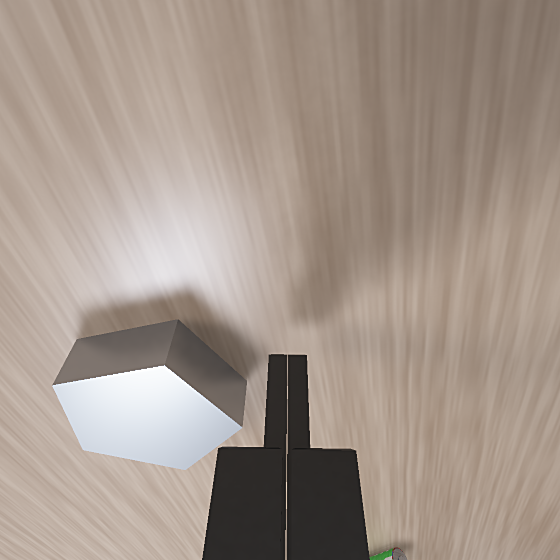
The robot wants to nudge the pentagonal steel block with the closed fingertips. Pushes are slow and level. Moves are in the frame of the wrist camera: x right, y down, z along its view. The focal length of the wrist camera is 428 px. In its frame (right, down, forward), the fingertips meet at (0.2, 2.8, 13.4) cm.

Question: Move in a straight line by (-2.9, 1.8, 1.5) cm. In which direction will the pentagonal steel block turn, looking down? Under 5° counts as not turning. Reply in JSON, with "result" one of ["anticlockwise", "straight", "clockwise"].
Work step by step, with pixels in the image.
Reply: The push goes from (287, 368) to (204, 410).
In the image, it goes mostly left.
The center of mass is at (153, 399). Projected to the push's height, it's at (150, 411).
The push's line passes below the center of mass.
Pushing left, below the center of mass, turns it clockwise.
Answer: {"result": "clockwise"}
